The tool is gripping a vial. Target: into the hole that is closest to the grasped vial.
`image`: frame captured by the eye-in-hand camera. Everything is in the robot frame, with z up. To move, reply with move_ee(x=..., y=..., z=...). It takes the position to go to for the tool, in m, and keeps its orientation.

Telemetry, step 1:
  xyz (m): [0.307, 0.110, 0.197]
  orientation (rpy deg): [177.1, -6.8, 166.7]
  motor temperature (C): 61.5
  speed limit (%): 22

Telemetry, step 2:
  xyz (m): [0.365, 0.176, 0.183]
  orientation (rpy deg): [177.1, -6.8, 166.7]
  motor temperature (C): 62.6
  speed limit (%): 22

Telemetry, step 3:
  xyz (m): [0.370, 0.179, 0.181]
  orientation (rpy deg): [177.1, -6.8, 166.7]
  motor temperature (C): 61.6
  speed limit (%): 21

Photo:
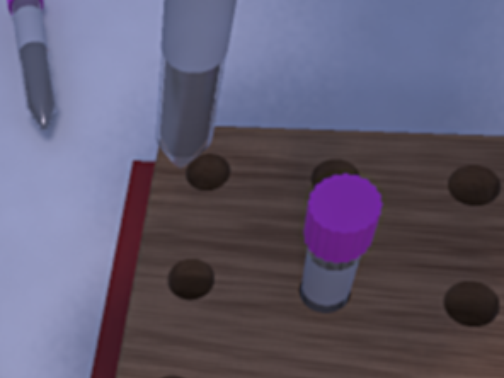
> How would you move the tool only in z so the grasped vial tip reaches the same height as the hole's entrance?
move_ee(x=0.370, y=0.179, z=0.130)
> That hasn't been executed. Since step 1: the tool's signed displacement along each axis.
[0.063, 0.069, -0.016]
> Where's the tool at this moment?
[0.370, 0.179, 0.181]
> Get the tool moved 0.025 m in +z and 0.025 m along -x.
move_ee(x=0.345, y=0.179, z=0.206)
